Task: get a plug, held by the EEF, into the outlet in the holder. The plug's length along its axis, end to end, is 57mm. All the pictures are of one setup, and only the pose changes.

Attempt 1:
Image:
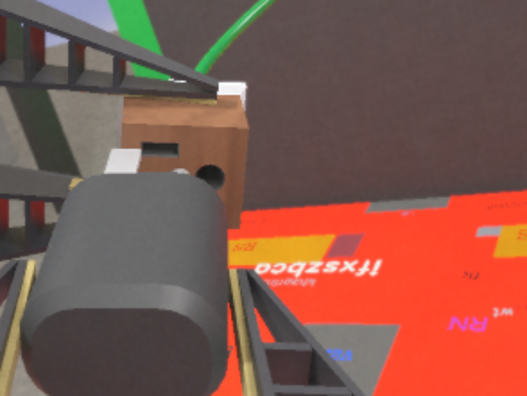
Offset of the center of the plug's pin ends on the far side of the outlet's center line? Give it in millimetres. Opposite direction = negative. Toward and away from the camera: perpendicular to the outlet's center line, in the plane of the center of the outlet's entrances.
-0.6

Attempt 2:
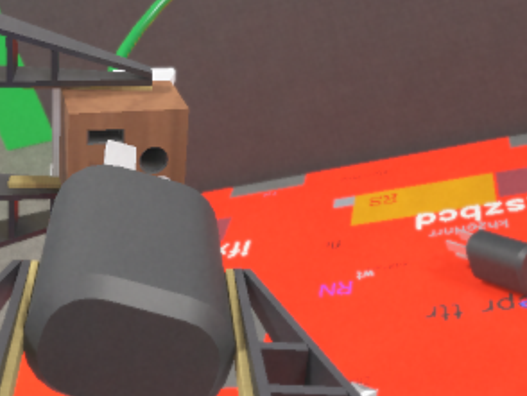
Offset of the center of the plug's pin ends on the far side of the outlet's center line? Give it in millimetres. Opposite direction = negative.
0.1

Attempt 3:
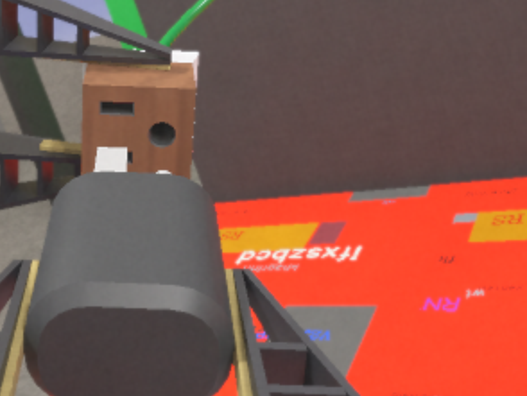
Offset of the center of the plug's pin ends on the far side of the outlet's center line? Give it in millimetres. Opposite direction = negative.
0.0
